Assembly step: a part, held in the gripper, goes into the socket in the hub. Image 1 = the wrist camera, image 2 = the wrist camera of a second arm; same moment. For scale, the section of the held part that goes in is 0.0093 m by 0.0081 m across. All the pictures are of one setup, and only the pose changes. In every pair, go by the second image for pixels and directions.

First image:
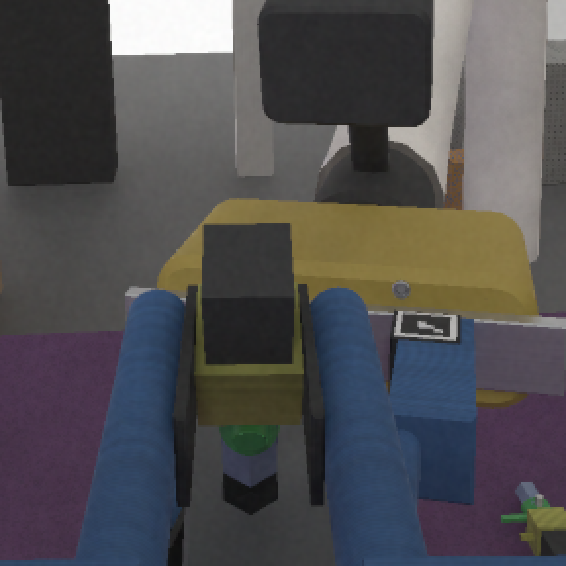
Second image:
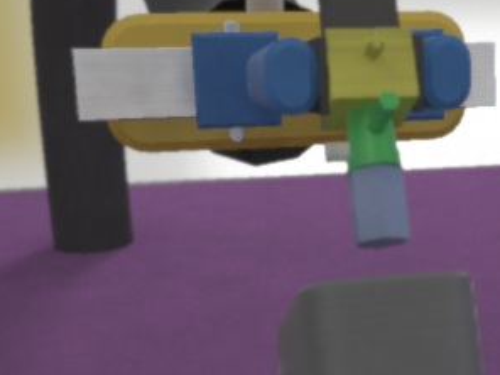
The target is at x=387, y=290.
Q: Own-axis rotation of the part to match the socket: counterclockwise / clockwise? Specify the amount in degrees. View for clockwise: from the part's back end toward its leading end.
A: 0 degrees

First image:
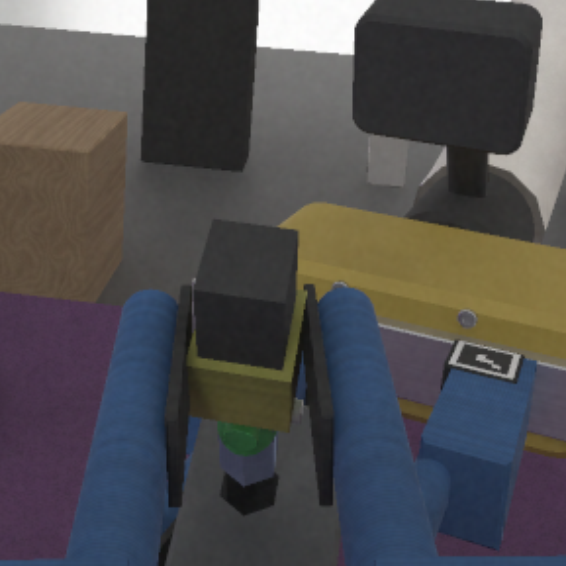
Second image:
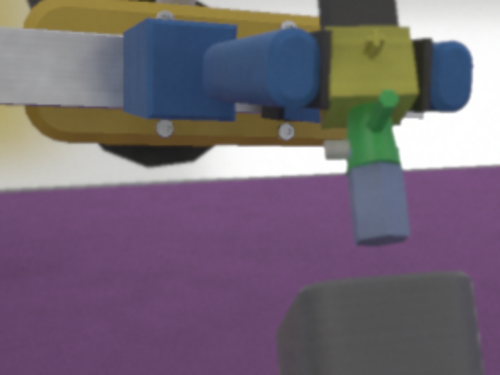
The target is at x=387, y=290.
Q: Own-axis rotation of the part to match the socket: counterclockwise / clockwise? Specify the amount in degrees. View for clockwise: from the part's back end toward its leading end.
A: 0 degrees

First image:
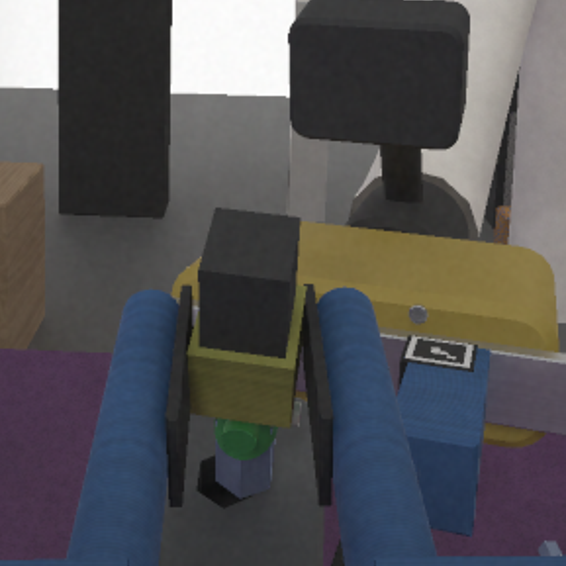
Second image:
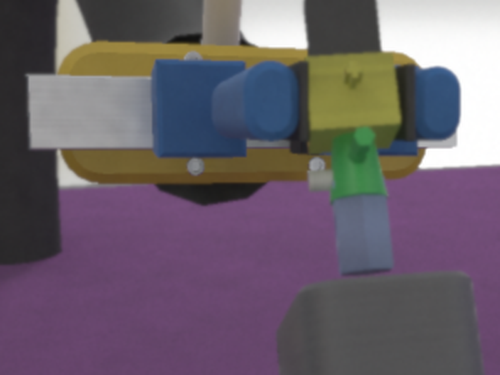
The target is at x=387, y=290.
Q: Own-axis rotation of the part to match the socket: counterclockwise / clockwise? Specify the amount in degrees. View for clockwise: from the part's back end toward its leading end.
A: Counterclockwise, 4 degrees

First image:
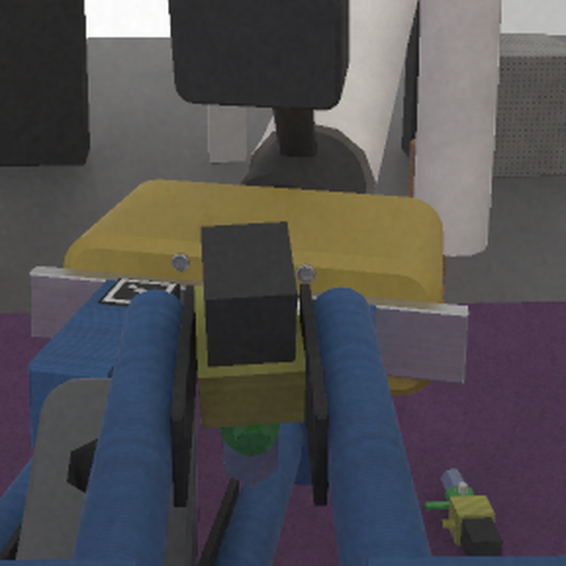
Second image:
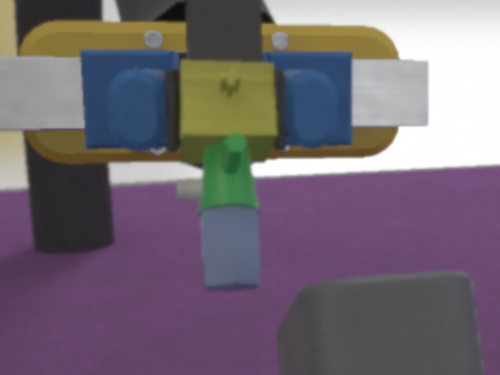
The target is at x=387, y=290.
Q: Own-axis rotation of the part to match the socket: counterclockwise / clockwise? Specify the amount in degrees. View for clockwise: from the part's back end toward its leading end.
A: Clockwise, 4 degrees

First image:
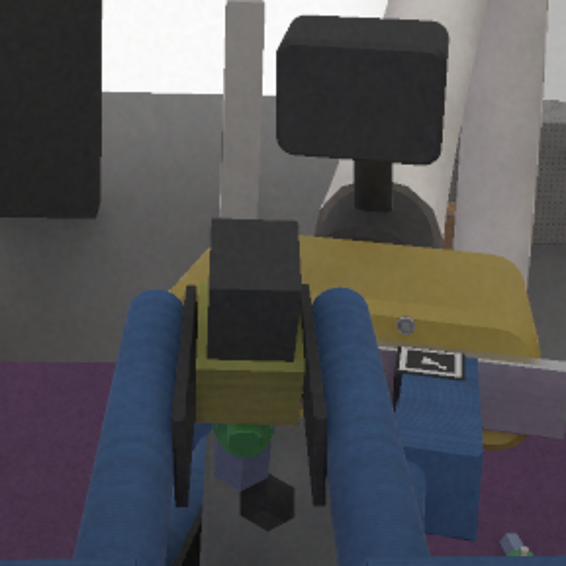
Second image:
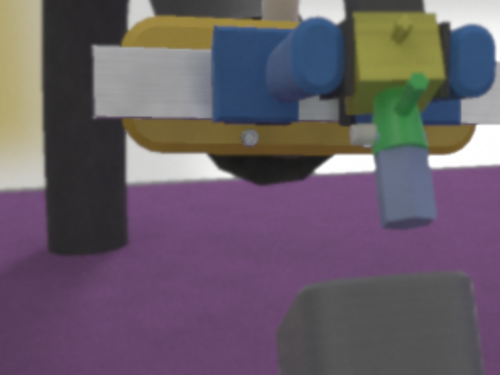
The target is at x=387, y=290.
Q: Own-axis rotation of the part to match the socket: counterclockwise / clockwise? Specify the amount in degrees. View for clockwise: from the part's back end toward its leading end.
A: Clockwise, 1 degree

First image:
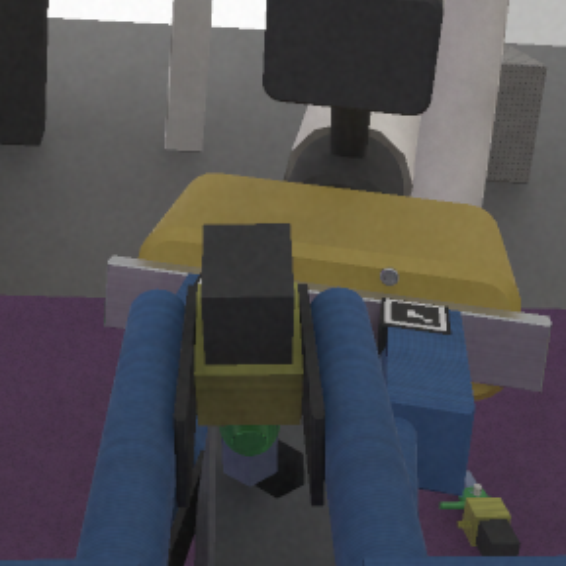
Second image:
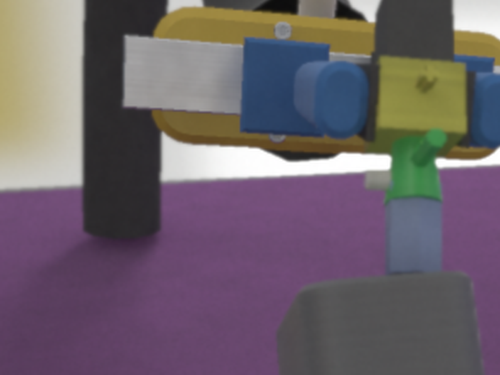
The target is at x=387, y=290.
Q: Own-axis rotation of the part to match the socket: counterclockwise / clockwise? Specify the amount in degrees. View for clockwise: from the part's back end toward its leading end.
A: 0 degrees
